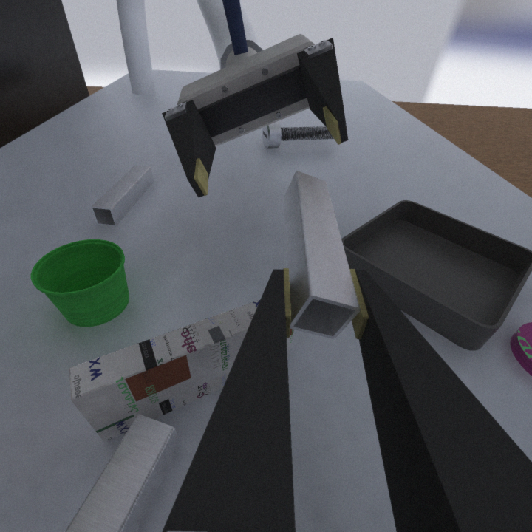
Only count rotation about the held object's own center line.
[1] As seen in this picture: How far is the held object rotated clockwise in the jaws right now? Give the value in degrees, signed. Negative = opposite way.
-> 20
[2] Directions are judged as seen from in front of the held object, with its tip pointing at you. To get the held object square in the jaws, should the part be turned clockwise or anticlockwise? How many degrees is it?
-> 20° clockwise
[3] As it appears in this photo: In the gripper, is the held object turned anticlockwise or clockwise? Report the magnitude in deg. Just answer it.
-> 20° clockwise
